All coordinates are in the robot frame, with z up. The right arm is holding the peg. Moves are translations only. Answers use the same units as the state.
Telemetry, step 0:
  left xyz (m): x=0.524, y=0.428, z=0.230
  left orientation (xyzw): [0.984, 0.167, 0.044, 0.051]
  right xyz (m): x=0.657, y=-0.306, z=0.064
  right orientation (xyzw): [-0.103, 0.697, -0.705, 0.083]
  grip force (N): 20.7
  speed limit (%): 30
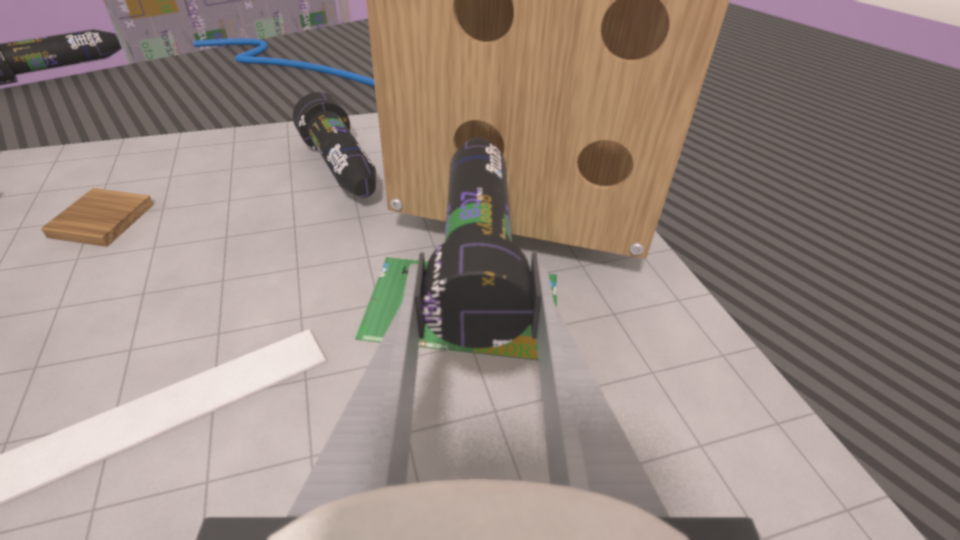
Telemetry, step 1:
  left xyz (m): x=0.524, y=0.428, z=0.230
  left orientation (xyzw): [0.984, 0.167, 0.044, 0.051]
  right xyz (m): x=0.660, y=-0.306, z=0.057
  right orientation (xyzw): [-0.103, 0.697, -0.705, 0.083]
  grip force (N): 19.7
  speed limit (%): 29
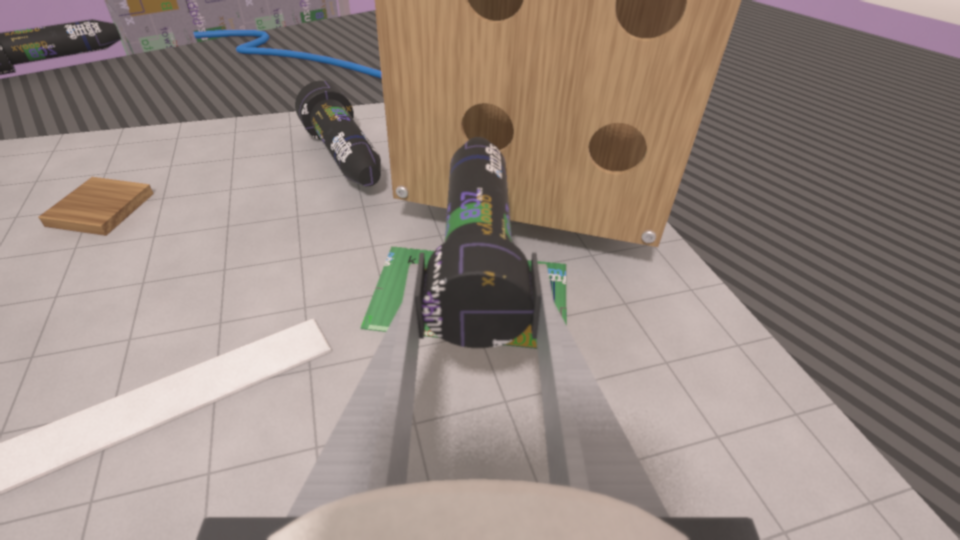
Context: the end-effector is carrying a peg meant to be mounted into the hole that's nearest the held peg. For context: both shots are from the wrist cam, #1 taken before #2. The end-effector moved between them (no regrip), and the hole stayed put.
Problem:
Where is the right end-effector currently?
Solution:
x=0.660, y=-0.306, z=0.057
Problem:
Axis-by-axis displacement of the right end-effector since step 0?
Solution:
x=0.003, y=0.000, z=-0.007
